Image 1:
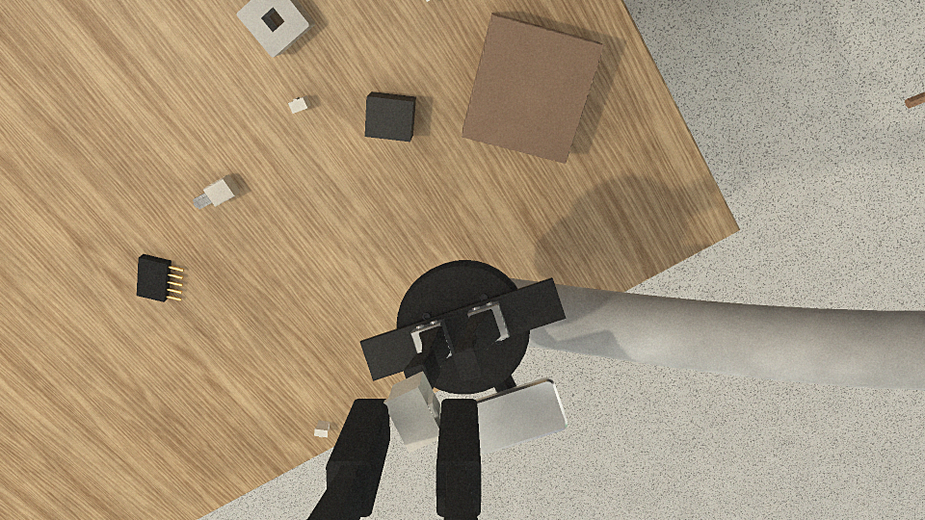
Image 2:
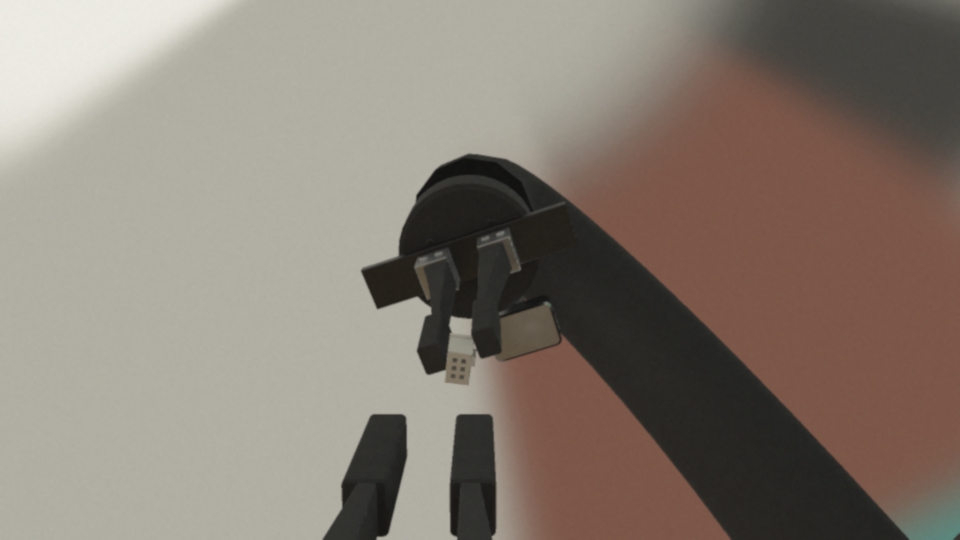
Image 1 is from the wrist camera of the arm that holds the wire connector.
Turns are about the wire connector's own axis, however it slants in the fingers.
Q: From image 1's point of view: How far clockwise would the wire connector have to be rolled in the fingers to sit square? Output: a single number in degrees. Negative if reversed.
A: +26
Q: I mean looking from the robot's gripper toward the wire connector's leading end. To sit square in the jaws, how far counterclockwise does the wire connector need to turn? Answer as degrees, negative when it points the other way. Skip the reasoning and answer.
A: -26
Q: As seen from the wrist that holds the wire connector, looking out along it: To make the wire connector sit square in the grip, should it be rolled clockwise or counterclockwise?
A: Clockwise
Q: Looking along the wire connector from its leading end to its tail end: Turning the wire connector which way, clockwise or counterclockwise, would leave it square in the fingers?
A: Counterclockwise
